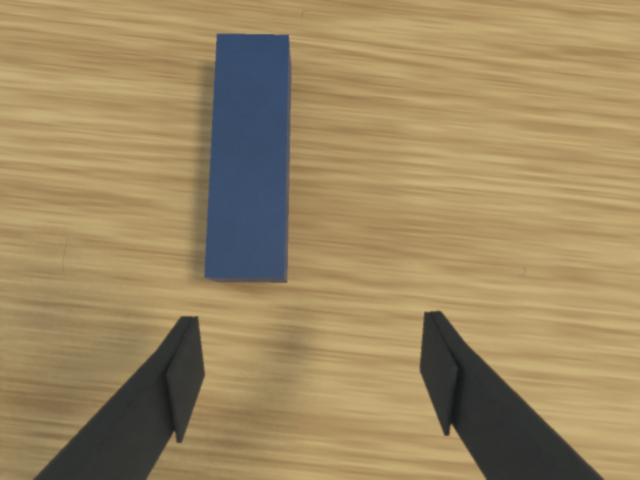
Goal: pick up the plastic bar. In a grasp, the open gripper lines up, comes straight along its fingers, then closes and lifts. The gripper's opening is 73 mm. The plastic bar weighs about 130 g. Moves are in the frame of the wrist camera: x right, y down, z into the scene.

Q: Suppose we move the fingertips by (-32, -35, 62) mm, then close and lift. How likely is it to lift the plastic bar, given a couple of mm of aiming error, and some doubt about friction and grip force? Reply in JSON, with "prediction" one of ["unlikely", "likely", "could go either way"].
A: {"prediction": "could go either way"}
